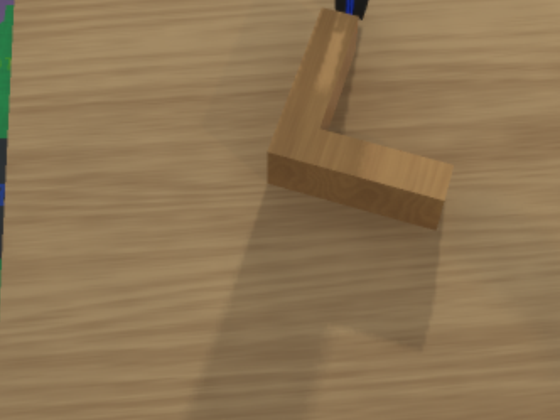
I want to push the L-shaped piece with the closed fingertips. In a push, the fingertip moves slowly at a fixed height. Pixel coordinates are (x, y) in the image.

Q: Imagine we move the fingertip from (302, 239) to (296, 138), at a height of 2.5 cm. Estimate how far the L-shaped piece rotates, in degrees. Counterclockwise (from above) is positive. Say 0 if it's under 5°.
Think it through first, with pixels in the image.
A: In the image, it goes mostly up.
The center of mass is at (340, 131). Projected to the push's height, it's at (341, 121).
The push's line passes left of the center of mass.
Pushing up, left of the center of mass, turns it clockwise.
Answer: -11
